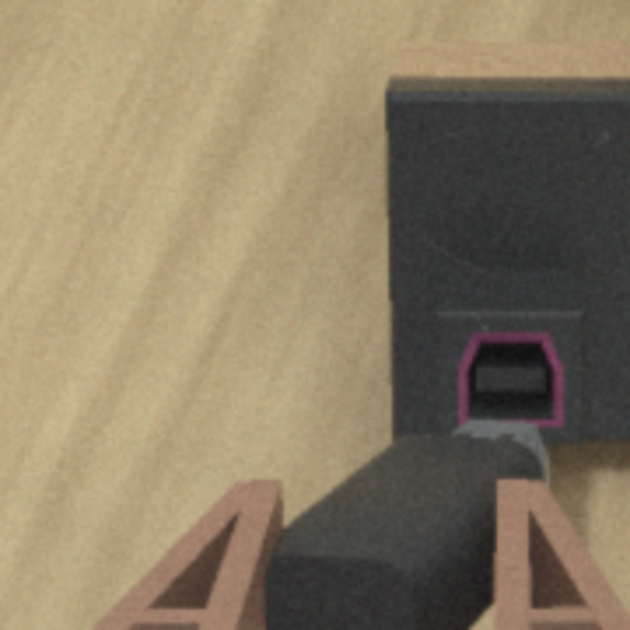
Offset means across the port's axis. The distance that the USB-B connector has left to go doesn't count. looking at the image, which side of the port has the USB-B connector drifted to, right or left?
left
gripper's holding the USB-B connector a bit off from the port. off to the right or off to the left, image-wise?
to the left
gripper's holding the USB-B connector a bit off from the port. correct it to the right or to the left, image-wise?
to the right
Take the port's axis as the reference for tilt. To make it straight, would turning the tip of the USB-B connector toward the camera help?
Yes
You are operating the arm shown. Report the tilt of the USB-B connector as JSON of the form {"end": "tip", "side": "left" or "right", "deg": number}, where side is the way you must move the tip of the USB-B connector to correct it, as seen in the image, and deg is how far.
{"end": "tip", "side": "left", "deg": 14}
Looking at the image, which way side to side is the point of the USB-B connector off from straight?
Right
